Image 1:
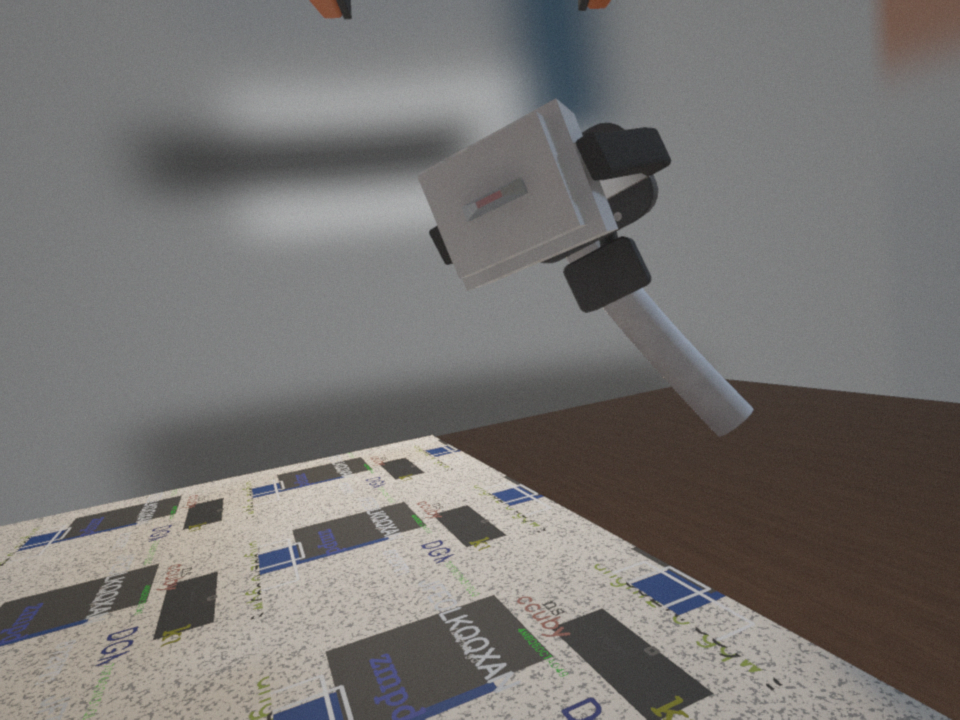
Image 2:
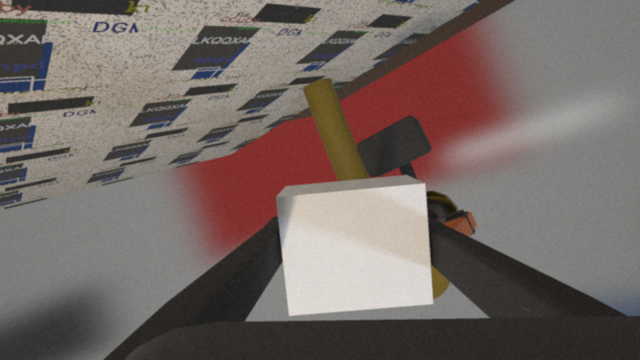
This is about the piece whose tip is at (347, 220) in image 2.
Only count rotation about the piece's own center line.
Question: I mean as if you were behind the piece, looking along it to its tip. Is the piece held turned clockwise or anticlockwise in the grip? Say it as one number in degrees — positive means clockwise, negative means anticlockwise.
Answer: -5

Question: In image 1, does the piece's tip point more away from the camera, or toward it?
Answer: Toward
